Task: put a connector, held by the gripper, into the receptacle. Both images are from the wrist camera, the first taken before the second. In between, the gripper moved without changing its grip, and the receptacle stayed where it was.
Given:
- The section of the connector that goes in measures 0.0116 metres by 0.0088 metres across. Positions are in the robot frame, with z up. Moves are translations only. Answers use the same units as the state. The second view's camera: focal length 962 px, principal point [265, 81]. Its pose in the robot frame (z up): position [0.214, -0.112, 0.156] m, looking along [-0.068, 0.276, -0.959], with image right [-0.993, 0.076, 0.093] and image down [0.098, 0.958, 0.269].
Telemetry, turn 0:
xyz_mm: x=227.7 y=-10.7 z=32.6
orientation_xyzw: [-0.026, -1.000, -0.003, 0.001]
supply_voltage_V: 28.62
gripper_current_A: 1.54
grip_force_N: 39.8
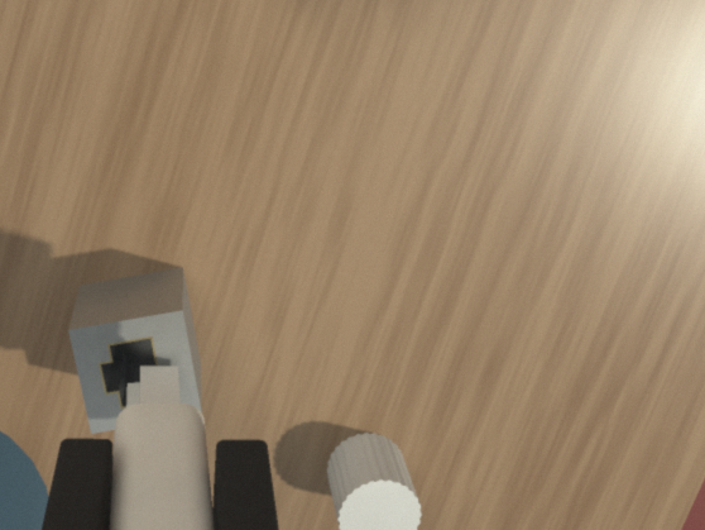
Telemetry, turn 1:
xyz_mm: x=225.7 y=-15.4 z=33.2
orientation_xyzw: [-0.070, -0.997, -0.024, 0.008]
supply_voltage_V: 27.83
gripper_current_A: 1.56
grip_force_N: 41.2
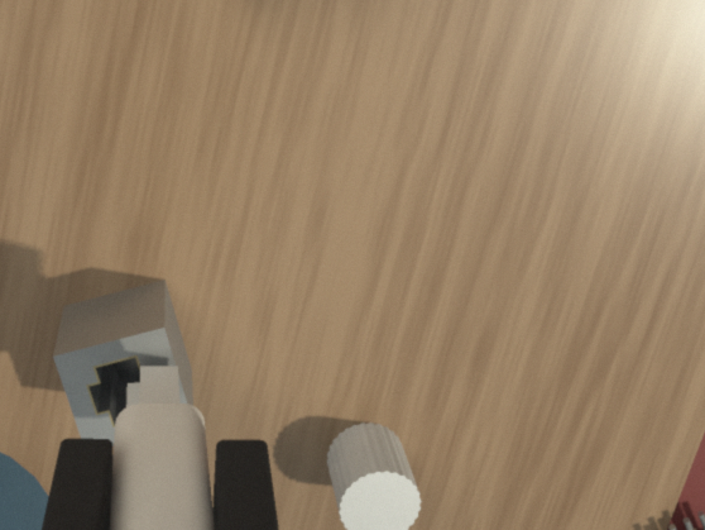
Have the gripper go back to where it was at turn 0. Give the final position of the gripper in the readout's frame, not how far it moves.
x=227.7 y=-10.7 z=32.6
